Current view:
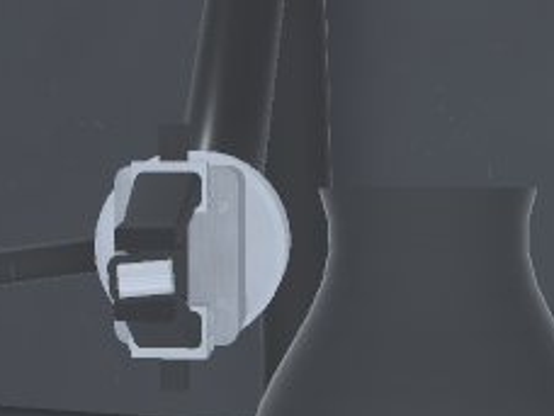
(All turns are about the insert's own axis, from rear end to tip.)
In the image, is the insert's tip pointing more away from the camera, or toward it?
Toward
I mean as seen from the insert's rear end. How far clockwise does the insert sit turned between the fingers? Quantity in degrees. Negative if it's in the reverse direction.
5.5
